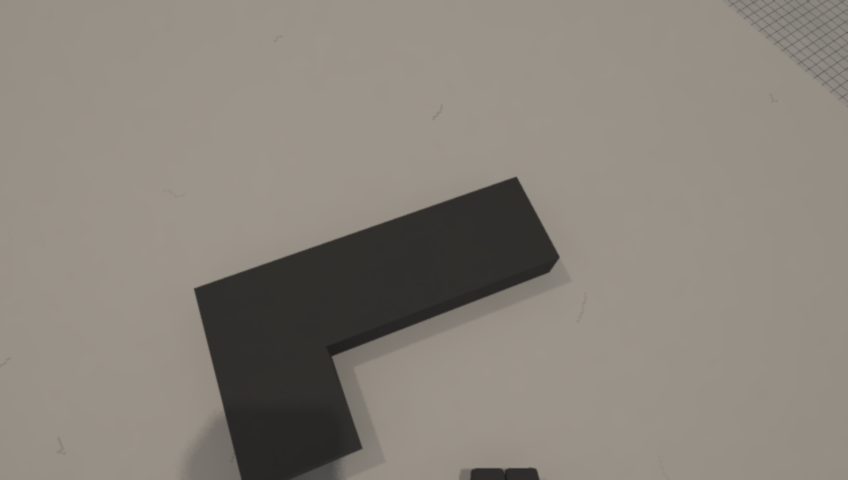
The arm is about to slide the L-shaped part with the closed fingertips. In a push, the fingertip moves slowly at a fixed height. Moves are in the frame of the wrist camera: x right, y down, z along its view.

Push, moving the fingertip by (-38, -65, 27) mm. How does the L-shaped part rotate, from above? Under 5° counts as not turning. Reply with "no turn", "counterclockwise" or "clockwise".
counterclockwise
